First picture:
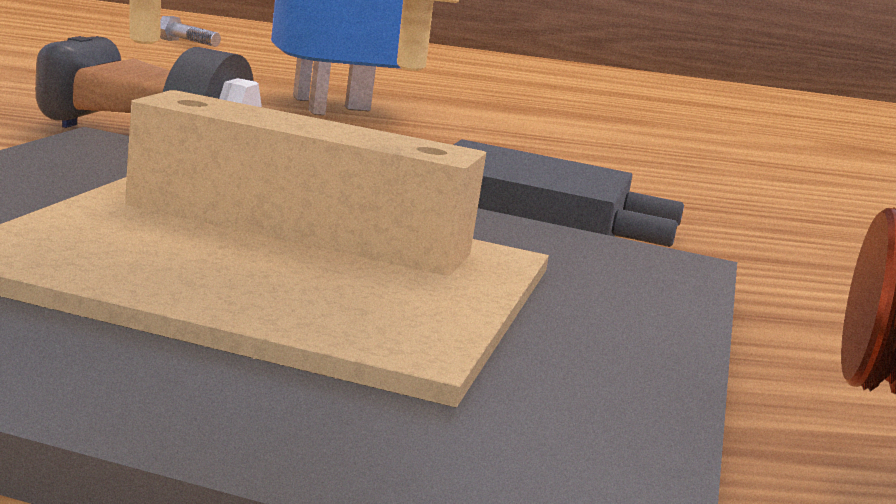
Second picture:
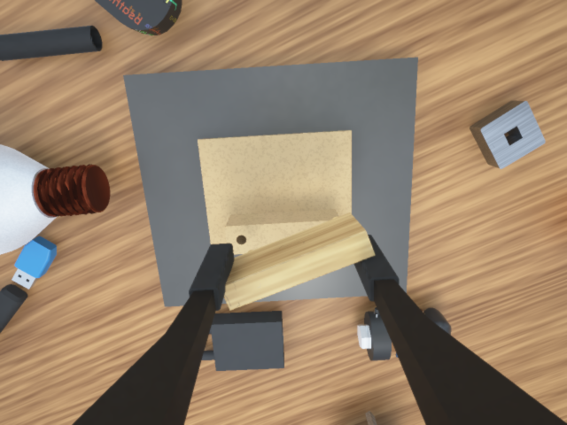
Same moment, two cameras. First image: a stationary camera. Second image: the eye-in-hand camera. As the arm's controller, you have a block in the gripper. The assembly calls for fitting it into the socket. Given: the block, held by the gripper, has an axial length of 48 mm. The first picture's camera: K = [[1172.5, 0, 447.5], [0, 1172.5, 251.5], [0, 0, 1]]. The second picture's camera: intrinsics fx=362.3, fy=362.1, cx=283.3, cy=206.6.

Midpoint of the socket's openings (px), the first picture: (309, 126)
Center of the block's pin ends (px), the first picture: (279, 54)
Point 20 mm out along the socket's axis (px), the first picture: (321, 14)
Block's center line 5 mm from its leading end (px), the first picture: (281, 26)
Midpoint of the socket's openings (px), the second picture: (283, 237)
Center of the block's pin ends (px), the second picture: (293, 238)
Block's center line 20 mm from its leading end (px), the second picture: (294, 249)
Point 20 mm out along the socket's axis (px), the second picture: (284, 253)
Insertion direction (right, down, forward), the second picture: [-0.01, -0.30, 0.95]
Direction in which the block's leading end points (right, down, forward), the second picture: [0.01, -0.18, 0.98]
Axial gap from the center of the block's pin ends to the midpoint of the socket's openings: 12.5 mm
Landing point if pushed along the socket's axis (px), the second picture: (293, 229)
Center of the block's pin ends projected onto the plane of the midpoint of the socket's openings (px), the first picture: (272, 124)

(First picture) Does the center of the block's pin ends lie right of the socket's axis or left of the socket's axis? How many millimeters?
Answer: 6.6 mm left

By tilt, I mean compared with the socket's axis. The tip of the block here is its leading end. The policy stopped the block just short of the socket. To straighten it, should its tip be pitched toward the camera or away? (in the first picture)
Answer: Its tip should be pitched toward the camera.

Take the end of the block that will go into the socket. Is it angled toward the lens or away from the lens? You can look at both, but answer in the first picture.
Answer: Away from the lens

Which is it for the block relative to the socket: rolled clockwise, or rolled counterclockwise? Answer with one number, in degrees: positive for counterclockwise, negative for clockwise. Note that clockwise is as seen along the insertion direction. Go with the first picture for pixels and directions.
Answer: 18.8

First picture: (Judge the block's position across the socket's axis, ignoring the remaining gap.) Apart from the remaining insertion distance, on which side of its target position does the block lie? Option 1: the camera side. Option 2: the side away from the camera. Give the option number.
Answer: 1

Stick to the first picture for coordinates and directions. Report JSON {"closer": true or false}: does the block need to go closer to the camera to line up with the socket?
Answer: {"closer": false}

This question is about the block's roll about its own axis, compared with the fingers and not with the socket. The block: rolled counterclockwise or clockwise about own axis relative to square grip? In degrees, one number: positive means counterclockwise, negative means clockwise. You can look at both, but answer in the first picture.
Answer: 18.5

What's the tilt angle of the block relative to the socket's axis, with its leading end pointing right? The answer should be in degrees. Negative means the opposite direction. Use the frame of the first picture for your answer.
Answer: 2.2

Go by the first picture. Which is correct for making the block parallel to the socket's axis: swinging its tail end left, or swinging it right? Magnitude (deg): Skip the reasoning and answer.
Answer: 2.2° right
